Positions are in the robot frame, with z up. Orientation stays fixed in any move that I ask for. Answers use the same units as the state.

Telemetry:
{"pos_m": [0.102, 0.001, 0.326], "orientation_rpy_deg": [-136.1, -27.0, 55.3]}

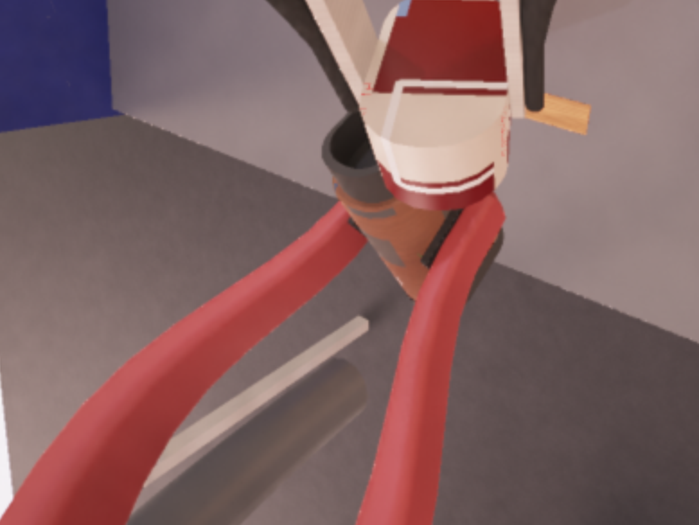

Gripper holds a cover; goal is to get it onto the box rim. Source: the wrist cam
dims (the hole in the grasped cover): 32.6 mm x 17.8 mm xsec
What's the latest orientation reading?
[-136.1, -27.0, 55.3]
